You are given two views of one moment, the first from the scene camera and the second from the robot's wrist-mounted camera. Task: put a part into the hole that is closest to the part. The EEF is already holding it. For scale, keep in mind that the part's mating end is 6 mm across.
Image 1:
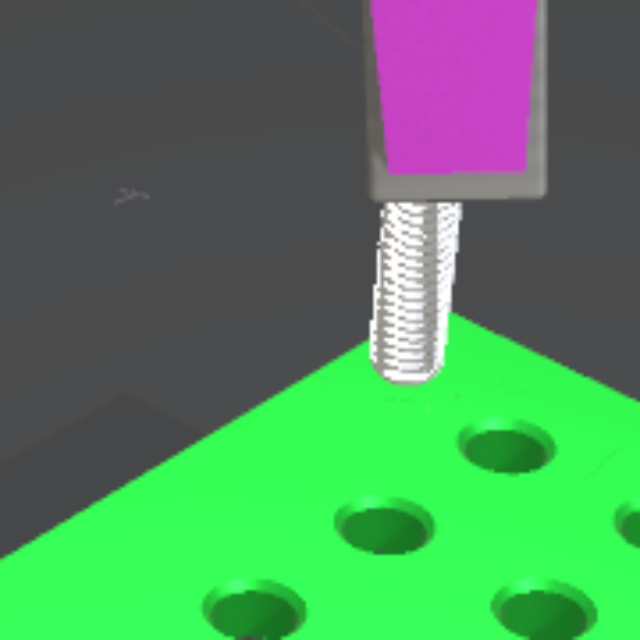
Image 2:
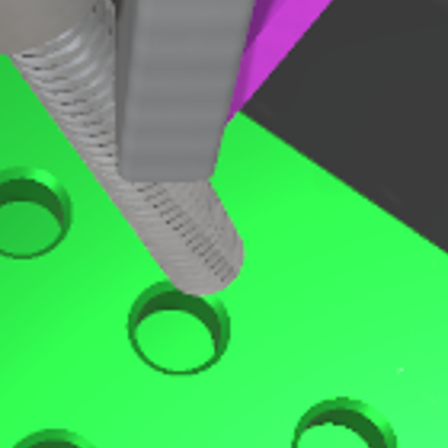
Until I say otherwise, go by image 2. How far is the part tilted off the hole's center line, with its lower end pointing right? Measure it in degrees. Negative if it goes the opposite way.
19
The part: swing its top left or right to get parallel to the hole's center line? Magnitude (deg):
Right, 19 degrees
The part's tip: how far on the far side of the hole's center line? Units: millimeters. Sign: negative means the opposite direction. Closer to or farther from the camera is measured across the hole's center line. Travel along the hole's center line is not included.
-0.6
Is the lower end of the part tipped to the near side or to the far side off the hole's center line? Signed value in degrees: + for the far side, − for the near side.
7
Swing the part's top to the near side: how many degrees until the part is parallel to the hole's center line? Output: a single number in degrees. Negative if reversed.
-7
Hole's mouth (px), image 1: (384, 524)
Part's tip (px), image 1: (406, 359)
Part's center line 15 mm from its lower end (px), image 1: (418, 240)
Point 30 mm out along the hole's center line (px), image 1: (409, 212)
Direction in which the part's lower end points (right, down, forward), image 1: [0.03, 0.62, 0.78]
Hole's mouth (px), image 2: (179, 327)
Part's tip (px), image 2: (204, 258)
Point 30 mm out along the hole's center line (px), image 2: (229, 164)
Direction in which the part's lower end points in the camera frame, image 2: [0.34, 0.30, 0.89]
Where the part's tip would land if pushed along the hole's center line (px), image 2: (180, 334)
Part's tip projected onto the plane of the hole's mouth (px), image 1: (392, 524)
